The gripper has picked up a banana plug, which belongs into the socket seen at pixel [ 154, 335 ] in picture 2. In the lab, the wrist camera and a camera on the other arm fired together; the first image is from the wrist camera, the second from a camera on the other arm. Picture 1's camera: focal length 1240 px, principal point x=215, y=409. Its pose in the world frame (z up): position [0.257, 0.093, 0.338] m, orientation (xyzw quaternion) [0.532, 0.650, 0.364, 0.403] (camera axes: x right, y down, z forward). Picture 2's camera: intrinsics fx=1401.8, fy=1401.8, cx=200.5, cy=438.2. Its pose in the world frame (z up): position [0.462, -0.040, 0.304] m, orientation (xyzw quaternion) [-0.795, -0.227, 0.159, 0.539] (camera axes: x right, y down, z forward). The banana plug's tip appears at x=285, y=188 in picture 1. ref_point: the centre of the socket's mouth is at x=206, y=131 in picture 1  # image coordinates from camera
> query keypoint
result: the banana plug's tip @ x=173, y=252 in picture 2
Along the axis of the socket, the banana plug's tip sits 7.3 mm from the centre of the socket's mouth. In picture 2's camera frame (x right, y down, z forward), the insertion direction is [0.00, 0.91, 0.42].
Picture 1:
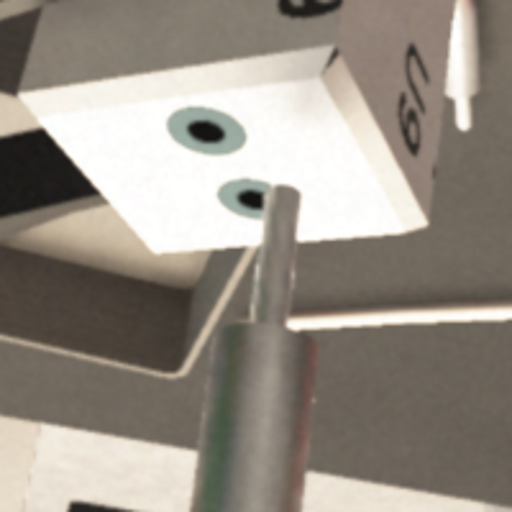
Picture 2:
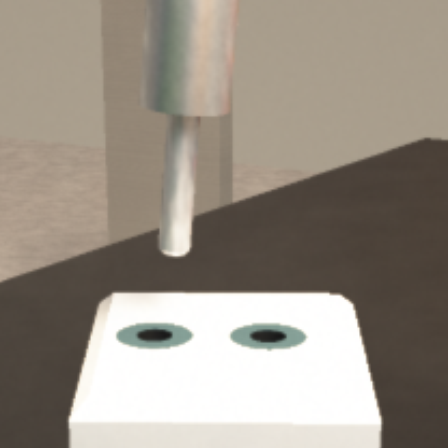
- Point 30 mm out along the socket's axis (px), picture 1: x=153, y=373
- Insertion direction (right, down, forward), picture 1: [0.18, -0.91, 0.38]
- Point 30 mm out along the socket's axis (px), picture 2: x=151, y=82
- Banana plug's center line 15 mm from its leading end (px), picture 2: x=182, y=132
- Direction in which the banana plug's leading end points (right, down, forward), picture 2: [-0.08, 0.91, 0.40]
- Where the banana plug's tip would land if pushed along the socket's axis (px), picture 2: x=174, y=308
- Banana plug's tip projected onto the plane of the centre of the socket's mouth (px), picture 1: x=295, y=132

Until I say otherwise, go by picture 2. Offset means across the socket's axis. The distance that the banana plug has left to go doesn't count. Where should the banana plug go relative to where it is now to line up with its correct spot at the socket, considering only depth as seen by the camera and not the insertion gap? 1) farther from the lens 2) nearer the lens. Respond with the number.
2

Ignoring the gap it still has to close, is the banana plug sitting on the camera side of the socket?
No

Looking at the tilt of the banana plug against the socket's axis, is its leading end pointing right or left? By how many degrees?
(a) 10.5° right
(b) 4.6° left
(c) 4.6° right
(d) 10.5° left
b

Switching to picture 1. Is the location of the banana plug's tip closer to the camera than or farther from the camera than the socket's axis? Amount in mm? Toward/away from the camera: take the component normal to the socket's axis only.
3 mm closer

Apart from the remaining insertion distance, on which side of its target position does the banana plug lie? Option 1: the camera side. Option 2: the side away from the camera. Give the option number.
1

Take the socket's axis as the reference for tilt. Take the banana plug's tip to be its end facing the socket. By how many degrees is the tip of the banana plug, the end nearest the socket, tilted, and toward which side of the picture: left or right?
3.4° to the left

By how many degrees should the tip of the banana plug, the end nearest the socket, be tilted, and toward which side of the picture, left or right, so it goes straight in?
3.4° to the right
